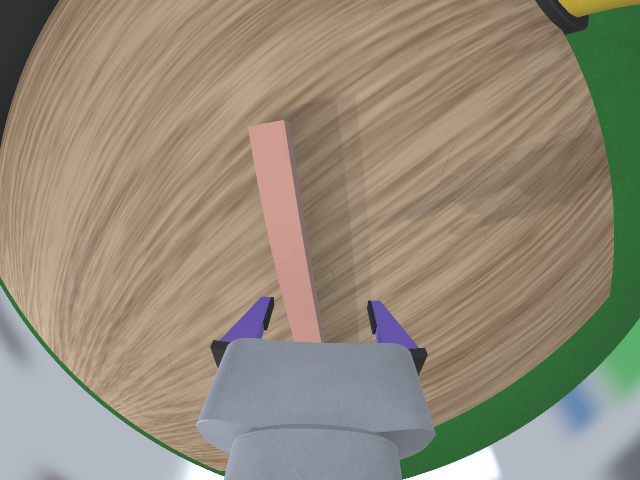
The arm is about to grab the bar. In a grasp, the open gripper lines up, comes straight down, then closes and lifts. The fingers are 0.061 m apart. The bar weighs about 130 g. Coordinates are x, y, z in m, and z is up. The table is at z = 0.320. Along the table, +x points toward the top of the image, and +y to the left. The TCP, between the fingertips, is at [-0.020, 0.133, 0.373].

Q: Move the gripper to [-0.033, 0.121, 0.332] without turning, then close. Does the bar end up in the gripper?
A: No.
